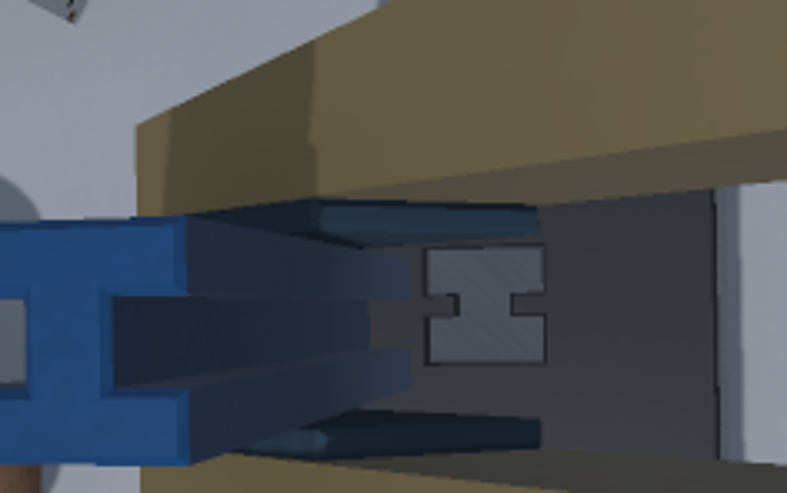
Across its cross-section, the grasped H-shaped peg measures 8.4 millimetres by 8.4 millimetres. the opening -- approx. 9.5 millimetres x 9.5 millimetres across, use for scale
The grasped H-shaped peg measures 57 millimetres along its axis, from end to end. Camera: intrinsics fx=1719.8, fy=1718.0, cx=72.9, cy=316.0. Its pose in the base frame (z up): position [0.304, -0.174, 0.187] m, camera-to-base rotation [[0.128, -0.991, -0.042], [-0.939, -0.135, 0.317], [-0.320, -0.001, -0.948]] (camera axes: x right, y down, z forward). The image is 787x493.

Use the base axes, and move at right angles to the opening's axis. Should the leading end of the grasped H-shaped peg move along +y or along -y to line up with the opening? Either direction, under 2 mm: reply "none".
-y
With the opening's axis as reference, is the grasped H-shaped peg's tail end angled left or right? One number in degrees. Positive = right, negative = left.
0.2
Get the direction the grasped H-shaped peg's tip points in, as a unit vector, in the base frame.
[0.01, 0.00, -1.00]
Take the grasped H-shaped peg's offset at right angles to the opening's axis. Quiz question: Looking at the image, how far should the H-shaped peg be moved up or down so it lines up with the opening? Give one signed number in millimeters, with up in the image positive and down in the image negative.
+1.5 mm
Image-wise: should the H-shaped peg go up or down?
Up
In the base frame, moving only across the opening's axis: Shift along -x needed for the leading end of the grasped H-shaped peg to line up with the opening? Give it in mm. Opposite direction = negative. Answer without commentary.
-2.3
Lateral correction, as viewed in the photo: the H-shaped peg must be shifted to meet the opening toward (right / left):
Right
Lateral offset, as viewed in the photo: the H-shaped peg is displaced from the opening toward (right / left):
Left
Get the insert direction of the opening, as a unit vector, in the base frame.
[0.00, 0.00, -1.00]
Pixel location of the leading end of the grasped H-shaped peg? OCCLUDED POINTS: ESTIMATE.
(346, 324)
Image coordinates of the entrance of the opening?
(483, 304)
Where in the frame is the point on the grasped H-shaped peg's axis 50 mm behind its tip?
(127, 338)
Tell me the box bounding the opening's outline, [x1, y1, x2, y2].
[424, 246, 543, 362]
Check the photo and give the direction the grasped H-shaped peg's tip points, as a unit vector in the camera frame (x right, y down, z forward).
[0.32, -0.01, 0.95]
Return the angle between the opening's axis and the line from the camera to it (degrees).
5.2°
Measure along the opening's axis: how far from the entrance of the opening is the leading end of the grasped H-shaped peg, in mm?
Hard to tell when looking along the axis: probably 21 to 36 mm. A side view would help.
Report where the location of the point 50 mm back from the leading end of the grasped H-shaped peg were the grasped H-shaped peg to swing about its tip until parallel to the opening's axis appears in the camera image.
(123, 329)
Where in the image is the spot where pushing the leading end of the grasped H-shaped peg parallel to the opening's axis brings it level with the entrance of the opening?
(414, 323)
